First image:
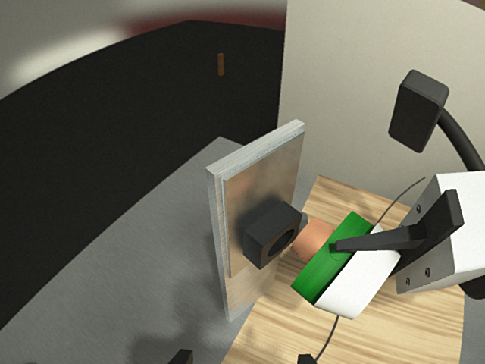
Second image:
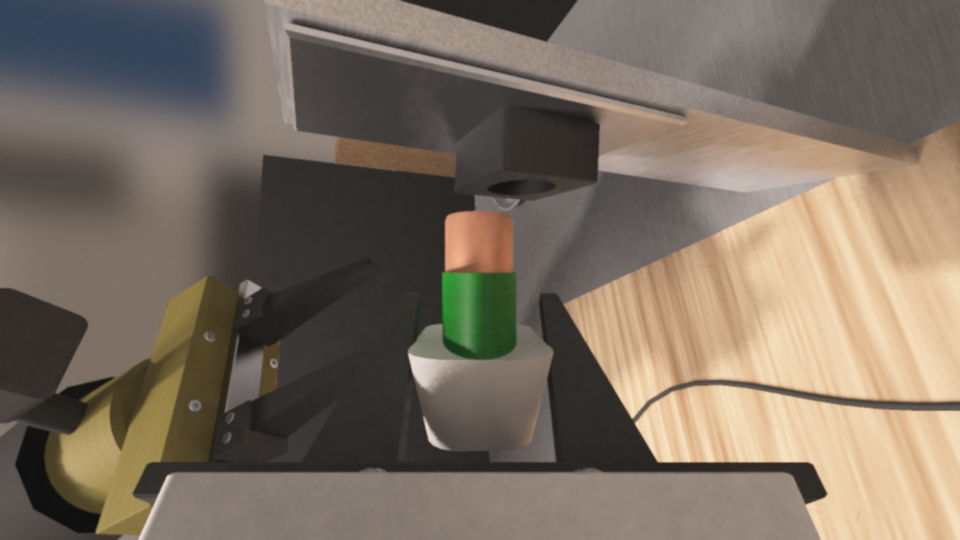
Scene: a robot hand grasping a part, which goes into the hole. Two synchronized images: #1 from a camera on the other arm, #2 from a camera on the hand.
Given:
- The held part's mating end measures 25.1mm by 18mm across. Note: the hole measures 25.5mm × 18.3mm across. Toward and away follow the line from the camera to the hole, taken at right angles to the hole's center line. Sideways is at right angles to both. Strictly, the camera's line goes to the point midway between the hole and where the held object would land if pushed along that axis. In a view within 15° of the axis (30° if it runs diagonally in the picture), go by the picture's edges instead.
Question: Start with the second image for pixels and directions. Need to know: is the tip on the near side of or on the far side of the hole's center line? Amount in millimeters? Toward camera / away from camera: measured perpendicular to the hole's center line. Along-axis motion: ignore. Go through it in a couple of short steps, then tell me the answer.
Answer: The second image: tip at (479, 217), hole at (520, 188)
The first image: tip at (304, 233), hole at (281, 242)
Let g be the gap along the axis, d the offset away from the second image's camera, and s the offset to the right in the second image
s ≈ -11.3 mm
In the second image it looks 7.8 mm out along the axis: 0.98 g + 0.19 d + 0.01 s = 7.8
In the first image it looks -12.9 mm across the axis (down is positive): 1.0 d + 0.08 s = -12.9
Solving: g = 10.4 mm, d = -12.0 mm
Answer: 12.0 mm to the near side

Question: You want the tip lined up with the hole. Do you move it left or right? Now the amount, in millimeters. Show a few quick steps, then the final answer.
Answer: Tip at (479, 217), hole at (520, 188)
Gap along the axis ≈ 10.4 mm
Pushed straight in, it lands at (480, 178)
Its miss has a component of 40.1 px left
Scale that way ≈ 3.55 px/mm
Offset = 40.1 / 3.55 = 11.3 mm
Answer: 11.3 mm right

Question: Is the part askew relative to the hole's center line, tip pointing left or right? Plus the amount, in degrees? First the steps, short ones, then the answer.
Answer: Tip at (479, 217)
50 mm back along its center line: (479, 403)
If it were straight, that would be at (472, 403)
The difference has a component of 6.4 px right
At about 3.72 px/mm, that's 6.4 / 3.72 = 1.7 mm
Its rear end leans asin(1.7 / 50) = 2° that way, so its tip points left
Answer: 2 deg left

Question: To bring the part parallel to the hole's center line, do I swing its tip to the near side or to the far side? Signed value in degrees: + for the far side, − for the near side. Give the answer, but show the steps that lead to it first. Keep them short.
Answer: Tip at (479, 217)
50 mm back along its center line: (479, 403)
If it were straight, that would be at (472, 403)
The difference has a component of 0.2 px to the near side
At about 1.22 px/mm, that's 0.2 / 1.22 = 0.2 mm
Its rear end leans asin(0.2 / 50) = 0° that way
Answer: 0

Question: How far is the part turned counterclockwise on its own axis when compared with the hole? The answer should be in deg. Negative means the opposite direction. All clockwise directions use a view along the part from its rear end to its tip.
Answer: +21
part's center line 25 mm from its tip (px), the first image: (337, 258)
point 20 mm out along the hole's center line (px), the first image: (305, 262)
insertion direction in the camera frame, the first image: [-0.68, -0.52, 0.52]
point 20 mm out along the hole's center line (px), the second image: (517, 255)
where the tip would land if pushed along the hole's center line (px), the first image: (290, 222)

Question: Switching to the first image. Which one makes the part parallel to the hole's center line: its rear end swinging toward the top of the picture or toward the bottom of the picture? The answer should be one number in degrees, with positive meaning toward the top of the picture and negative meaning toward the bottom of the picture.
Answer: 0
